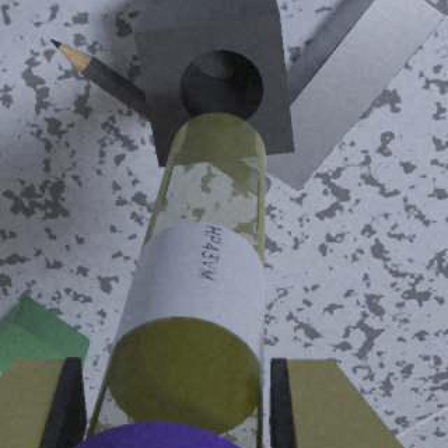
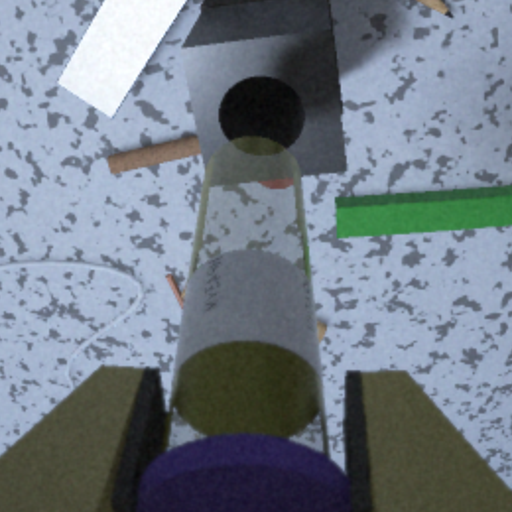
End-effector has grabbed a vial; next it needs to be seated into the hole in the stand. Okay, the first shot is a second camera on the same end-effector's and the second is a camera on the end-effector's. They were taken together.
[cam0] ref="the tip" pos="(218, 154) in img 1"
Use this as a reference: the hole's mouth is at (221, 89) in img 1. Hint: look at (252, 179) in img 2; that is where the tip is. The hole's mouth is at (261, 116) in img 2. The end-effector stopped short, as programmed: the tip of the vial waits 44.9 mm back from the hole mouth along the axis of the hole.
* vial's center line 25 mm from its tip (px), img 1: (211, 202)
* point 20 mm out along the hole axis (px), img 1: (220, 114)
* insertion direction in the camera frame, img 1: [0.01, -0.36, 0.93]
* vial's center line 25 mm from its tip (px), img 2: (251, 229)
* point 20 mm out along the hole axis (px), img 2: (257, 142)
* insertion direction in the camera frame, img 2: [0.01, -0.36, 0.93]
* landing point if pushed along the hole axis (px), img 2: (262, 114)
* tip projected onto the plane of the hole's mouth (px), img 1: (220, 92)
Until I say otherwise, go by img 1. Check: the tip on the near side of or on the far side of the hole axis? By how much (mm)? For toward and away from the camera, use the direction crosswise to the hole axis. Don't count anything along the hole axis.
0.9 mm to the far side
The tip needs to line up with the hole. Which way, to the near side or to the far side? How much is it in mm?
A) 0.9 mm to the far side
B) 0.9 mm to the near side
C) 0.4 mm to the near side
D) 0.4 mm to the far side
B
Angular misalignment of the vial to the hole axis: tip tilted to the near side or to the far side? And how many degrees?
0°
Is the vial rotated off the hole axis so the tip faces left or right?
right
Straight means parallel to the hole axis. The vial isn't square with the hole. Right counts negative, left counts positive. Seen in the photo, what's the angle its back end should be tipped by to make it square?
-3°
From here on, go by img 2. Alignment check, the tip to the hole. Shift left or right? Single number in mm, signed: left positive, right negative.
+0.1
